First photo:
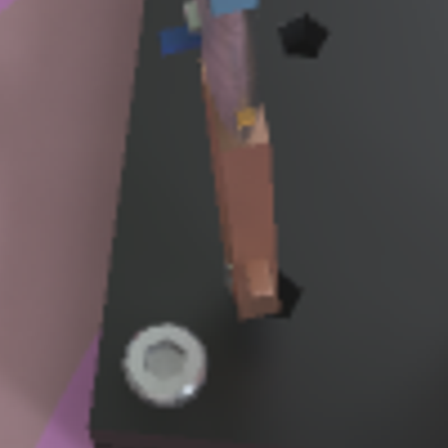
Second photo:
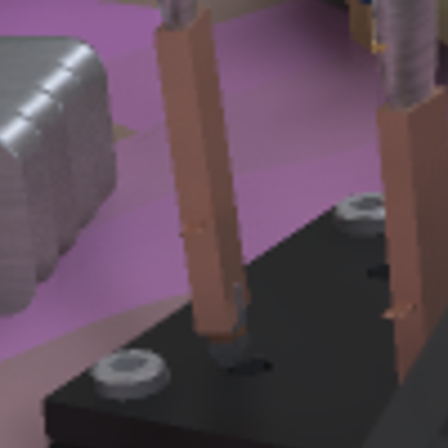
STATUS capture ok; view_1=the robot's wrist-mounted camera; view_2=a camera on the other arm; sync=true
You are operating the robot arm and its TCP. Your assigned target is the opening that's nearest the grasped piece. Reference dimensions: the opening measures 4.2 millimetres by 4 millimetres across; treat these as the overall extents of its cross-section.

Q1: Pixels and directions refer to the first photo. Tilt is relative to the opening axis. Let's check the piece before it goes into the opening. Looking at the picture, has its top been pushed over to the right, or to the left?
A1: Left
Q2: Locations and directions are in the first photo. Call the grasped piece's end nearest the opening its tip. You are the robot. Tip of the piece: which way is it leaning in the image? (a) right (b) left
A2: a
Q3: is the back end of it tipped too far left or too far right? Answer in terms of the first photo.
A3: left
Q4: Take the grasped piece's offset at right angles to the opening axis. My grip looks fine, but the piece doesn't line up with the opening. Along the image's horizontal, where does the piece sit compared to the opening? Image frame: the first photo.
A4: To the left of it.
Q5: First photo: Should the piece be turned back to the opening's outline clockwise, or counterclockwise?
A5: clockwise
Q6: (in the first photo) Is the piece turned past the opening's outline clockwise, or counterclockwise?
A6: counterclockwise
